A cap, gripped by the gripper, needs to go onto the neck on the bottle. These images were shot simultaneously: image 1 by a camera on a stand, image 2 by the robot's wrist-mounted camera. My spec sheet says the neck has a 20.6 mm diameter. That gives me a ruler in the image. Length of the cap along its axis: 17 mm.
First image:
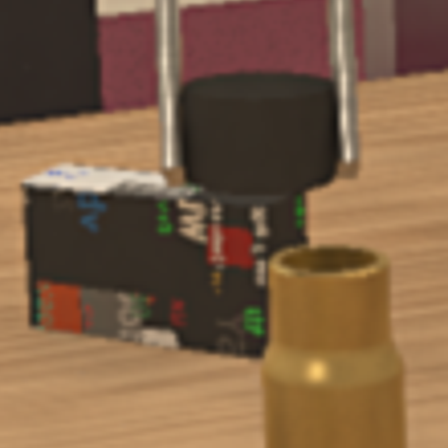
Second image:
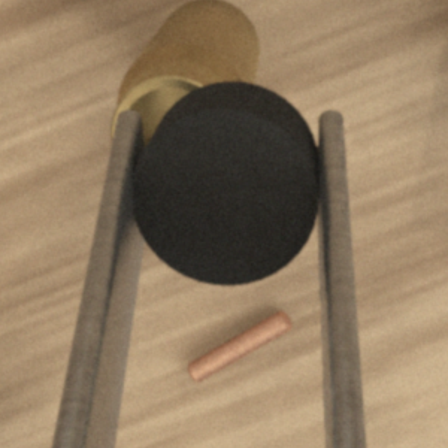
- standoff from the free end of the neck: 15 mm
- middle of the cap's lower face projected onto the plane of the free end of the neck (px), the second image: x=239, y=138
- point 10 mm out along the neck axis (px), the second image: x=164, y=153
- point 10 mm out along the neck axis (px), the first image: x=327, y=203
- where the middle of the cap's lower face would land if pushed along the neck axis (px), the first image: x=262, y=261
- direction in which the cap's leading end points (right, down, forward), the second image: [0.04, -0.33, 0.94]
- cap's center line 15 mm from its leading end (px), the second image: x=225, y=196
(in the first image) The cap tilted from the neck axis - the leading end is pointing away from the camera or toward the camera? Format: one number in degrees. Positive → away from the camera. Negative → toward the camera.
-1
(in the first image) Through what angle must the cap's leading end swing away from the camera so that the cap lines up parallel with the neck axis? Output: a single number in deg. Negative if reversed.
1
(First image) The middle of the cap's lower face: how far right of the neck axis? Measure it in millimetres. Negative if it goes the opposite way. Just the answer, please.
-11
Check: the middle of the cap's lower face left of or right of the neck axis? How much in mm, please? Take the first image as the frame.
left, 11 mm
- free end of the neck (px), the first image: x=329, y=259
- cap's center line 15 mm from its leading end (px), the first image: x=258, y=93
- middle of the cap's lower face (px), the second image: x=234, y=163
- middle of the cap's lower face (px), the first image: x=259, y=179
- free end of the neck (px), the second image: x=171, y=137
